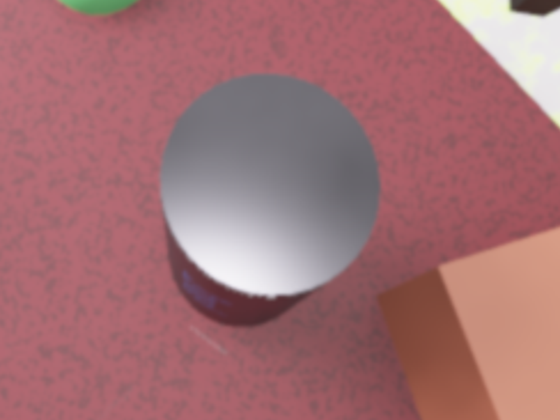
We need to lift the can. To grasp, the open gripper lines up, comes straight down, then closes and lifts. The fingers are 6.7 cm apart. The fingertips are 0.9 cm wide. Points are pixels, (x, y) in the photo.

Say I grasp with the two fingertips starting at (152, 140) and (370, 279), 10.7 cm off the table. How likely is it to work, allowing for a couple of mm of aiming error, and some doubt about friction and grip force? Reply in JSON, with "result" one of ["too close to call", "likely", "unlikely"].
{"result": "likely"}
